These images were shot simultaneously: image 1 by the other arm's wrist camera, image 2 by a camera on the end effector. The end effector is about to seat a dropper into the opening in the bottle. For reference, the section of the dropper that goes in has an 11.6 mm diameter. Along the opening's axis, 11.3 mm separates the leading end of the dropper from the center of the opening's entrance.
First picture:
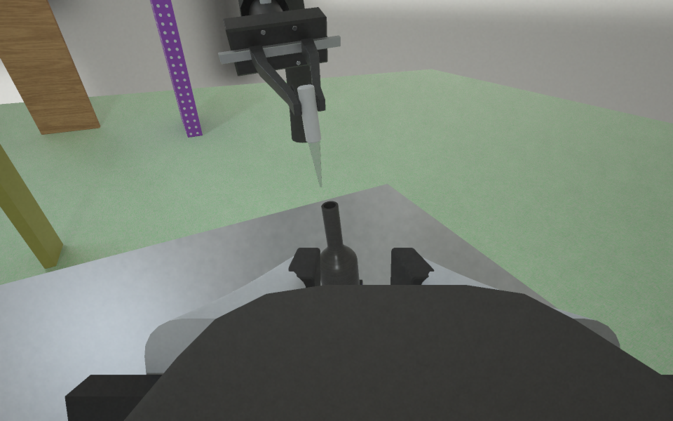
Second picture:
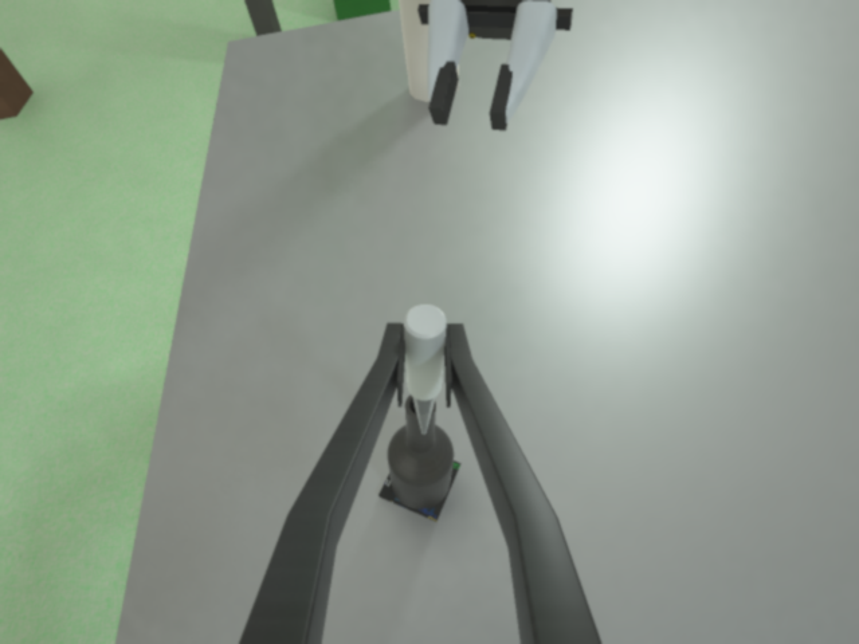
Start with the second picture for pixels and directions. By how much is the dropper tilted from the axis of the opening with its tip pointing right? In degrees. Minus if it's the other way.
0
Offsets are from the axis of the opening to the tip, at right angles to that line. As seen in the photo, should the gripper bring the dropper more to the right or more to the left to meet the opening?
It should bring it more to the left.
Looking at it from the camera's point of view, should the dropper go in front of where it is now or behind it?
behind
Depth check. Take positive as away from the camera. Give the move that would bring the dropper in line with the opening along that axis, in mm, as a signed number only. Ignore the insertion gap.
+20.8
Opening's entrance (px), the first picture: [329, 205]
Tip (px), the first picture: [320, 186]
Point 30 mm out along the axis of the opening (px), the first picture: [325, 178]
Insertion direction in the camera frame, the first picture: [0.11, 0.83, 0.54]
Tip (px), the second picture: [423, 432]
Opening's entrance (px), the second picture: [420, 404]
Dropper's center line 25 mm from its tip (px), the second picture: [424, 411]
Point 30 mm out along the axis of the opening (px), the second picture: [420, 378]
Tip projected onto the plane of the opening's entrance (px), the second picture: [423, 440]
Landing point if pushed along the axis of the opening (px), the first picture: [322, 196]
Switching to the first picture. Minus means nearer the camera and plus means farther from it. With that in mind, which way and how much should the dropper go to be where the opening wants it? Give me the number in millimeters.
-20.0 mm
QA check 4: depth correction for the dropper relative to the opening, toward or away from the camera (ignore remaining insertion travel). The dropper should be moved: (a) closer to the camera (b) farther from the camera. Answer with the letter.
a
